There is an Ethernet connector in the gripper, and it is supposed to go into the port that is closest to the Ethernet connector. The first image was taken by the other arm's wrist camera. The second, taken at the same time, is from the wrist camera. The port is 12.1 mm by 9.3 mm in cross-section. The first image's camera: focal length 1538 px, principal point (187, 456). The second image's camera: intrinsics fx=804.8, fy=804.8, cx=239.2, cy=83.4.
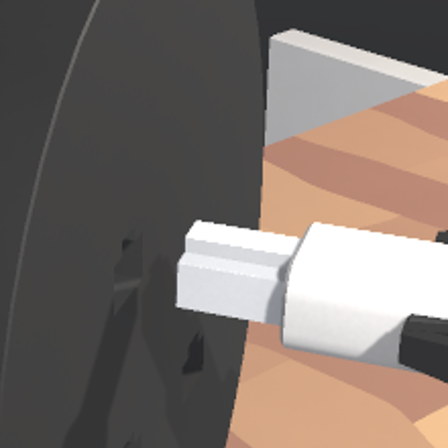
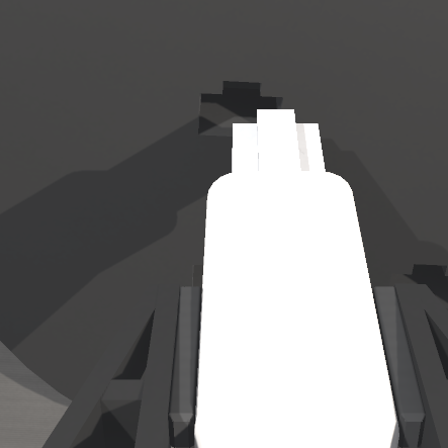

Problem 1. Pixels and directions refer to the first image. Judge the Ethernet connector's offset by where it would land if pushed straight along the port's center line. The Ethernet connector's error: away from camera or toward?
Away from the camera.

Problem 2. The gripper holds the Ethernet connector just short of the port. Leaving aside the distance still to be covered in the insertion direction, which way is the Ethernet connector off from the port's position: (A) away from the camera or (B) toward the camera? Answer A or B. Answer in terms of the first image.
A

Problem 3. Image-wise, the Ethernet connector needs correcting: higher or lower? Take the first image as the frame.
Lower

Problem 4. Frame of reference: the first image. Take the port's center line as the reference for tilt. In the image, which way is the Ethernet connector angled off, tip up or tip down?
Tip up

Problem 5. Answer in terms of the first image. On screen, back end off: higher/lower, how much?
Lower, 2°
